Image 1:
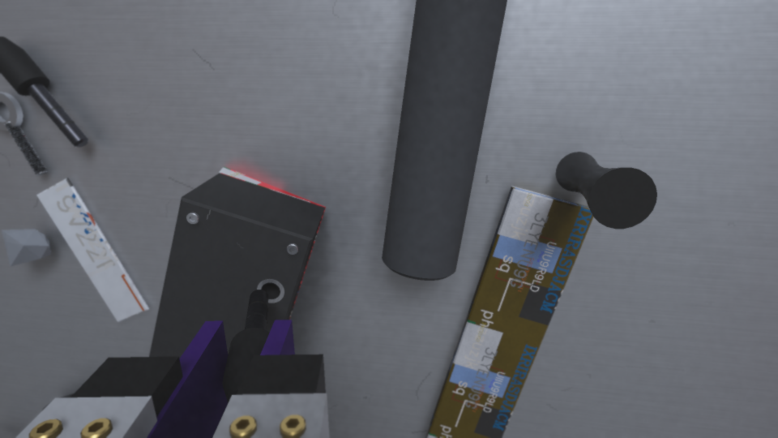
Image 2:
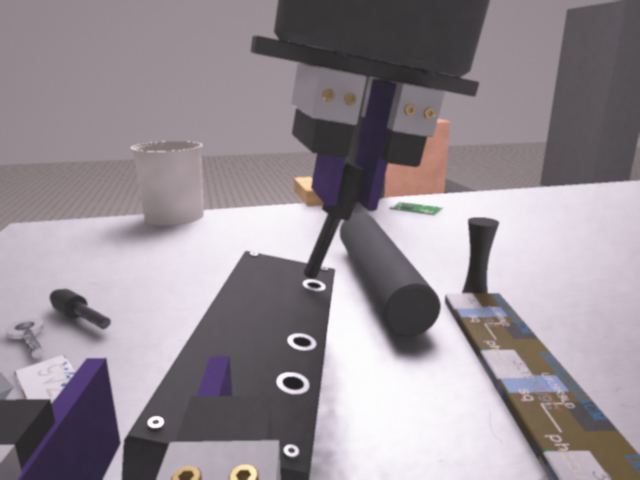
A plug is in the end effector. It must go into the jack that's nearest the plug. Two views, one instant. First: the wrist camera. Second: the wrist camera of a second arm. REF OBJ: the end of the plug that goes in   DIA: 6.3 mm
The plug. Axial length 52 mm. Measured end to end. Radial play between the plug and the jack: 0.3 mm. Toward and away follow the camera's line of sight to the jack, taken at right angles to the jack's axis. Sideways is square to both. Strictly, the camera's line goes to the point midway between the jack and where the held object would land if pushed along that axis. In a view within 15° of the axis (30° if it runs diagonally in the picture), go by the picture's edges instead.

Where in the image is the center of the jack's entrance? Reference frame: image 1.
[270, 291]

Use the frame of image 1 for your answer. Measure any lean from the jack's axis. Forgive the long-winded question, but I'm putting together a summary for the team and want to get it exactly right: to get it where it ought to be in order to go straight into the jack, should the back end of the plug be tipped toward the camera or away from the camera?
Away

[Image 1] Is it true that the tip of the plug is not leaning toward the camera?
Yes

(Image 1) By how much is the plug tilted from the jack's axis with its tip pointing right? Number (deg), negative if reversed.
-10

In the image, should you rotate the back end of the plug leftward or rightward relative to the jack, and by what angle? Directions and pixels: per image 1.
Leftward, 10°

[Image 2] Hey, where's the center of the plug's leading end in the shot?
[309, 276]

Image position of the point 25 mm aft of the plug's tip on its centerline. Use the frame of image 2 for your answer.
[331, 224]

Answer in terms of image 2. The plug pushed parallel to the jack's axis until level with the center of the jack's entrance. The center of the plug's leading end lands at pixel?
[307, 284]

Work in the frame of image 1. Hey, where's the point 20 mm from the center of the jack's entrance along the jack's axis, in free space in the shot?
[255, 322]

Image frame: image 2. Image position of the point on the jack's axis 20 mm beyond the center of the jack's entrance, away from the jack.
[322, 243]

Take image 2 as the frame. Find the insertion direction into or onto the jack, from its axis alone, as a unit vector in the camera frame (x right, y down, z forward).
[-0.18, 0.92, 0.34]

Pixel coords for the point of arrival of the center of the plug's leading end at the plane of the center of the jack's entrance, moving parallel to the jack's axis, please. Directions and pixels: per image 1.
[262, 290]

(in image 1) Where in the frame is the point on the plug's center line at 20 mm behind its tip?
[255, 327]

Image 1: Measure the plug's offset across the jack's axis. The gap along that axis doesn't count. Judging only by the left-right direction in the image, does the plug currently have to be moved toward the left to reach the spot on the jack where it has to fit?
No

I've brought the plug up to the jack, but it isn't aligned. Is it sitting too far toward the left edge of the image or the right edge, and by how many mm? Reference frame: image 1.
The left edge, 3 mm

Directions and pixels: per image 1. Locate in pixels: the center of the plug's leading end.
[259, 296]

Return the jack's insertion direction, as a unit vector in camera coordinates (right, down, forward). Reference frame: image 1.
[-0.02, -0.33, 0.94]

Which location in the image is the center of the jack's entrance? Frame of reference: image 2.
[314, 285]

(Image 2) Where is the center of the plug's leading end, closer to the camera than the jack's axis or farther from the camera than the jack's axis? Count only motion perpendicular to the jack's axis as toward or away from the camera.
Closer

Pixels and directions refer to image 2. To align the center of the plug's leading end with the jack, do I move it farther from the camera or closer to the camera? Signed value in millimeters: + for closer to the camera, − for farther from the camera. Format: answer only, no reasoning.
-1

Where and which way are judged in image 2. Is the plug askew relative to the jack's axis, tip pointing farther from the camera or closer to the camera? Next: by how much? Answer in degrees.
5° closer
